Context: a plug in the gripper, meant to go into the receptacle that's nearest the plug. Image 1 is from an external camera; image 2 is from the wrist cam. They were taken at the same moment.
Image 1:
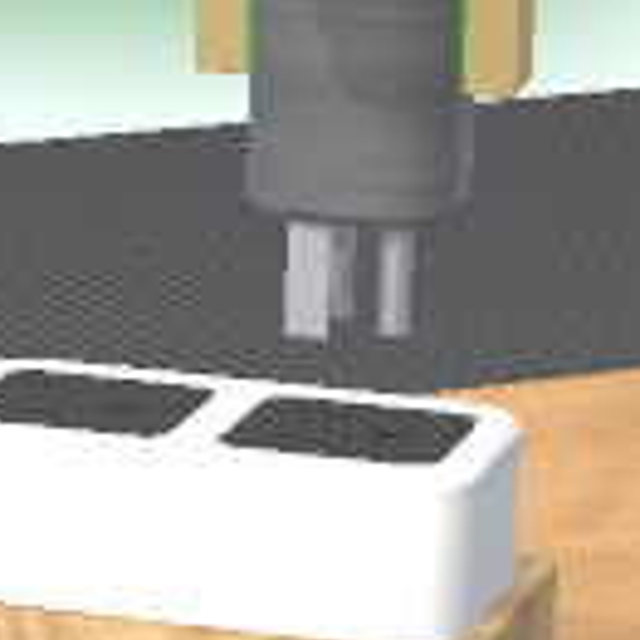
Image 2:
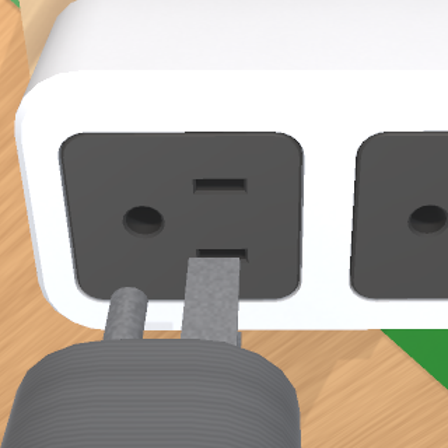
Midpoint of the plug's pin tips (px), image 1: (353, 331)
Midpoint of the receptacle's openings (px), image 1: (349, 429)
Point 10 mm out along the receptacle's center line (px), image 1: (352, 362)
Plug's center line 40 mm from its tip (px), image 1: (363, 56)
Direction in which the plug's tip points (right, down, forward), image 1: [-0.02, 0.95, 0.31]
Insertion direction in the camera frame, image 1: [-0.02, 0.95, 0.31]
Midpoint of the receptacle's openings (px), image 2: (185, 222)
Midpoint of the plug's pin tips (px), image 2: (175, 297)
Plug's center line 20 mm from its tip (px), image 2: (160, 433)
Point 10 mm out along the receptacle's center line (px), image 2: (179, 272)
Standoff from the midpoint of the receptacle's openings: 14.7 mm
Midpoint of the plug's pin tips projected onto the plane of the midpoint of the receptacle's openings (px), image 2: (184, 221)
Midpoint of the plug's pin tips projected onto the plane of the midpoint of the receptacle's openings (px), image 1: (349, 429)
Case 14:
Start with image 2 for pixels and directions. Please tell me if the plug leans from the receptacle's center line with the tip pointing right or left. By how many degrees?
Right, 0.1 degrees
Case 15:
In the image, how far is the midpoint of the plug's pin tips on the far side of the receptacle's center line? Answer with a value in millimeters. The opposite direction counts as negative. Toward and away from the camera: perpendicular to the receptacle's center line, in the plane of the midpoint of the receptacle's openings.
-0.1
